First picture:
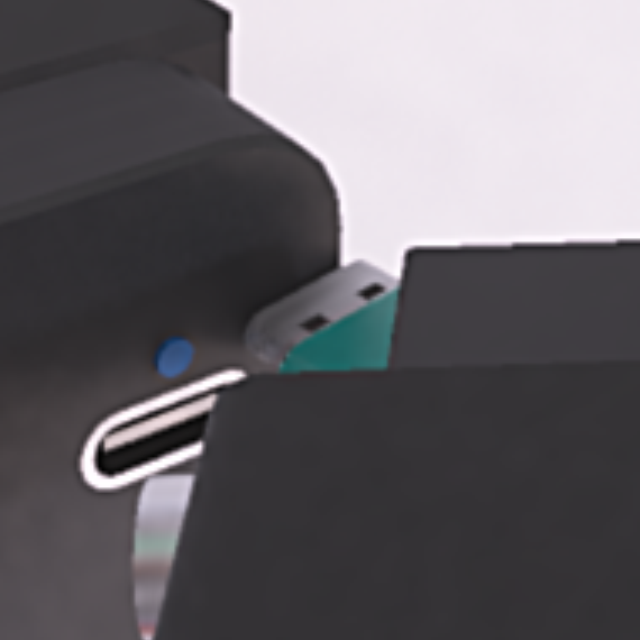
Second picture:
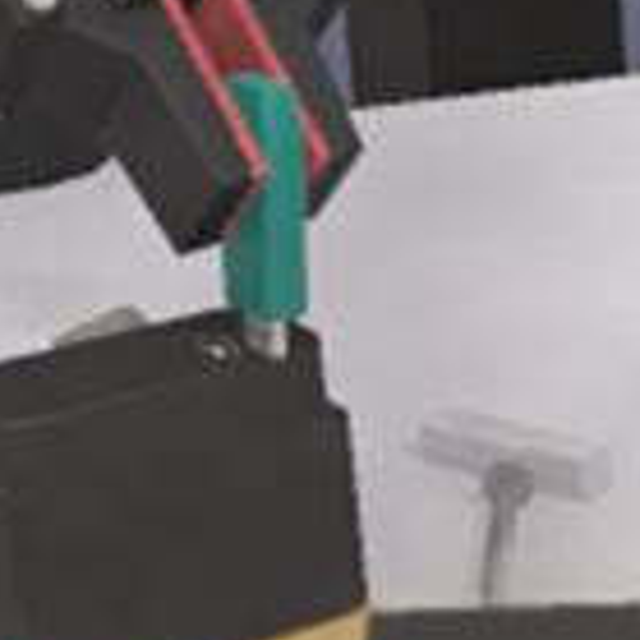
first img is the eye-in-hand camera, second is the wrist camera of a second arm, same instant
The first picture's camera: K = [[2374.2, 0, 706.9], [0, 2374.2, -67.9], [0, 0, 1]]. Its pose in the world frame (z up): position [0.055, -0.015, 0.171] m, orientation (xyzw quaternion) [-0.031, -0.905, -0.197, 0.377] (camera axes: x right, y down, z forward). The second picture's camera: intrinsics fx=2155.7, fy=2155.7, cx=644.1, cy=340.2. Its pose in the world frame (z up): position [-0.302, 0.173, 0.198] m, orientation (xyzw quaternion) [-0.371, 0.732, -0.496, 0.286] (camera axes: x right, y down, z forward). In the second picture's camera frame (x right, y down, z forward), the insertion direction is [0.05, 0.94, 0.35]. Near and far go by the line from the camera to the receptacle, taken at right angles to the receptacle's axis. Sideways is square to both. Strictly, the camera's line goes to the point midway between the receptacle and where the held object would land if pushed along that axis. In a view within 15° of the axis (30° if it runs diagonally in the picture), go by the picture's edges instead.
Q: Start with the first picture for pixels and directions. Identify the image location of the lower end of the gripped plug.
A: [307, 304]
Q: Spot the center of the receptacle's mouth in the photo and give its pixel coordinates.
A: [170, 428]
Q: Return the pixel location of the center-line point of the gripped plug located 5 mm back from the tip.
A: [367, 339]
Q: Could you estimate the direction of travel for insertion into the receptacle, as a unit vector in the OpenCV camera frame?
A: [-0.69, -0.33, 0.64]
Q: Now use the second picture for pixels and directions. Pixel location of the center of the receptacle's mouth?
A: [218, 346]
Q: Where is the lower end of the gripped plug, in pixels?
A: [266, 350]
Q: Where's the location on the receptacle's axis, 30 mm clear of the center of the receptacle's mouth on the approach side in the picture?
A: [194, 160]
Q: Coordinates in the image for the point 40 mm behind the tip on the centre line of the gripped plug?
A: [259, 95]
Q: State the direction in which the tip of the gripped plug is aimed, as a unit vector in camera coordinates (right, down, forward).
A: [-0.03, 0.95, 0.32]
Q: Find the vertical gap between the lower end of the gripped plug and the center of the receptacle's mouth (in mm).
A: 0.3 mm
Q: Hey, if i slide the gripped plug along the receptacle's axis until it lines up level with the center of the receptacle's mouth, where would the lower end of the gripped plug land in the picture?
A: [266, 352]
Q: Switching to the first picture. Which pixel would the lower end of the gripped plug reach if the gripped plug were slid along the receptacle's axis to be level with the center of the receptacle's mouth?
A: [303, 302]
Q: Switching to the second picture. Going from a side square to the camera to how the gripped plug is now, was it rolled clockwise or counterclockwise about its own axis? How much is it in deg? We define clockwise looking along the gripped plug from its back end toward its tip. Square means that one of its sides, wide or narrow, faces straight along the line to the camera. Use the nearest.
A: Can't tell exactly from this view: somewhere between 11° counterclockwise and 51° counterclockwise. A closer look or another angle would help.
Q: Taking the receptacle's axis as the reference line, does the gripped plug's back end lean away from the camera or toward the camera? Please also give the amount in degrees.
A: away, 1°
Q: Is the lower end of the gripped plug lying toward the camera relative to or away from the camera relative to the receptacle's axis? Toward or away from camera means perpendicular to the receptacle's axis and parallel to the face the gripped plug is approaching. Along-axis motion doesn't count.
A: toward
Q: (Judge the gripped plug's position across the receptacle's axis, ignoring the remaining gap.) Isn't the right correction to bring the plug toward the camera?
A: No
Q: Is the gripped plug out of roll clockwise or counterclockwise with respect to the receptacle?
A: counterclockwise
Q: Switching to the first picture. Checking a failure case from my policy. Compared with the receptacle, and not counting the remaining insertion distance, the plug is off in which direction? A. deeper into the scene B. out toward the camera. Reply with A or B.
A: A
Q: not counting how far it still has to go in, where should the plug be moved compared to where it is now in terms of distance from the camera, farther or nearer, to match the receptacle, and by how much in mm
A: nearer, 1.8 mm
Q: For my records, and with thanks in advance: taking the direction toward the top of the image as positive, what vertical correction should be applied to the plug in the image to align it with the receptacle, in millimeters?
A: -9.0 mm
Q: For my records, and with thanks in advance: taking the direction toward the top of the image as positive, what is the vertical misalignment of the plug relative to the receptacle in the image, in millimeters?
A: +9.0 mm
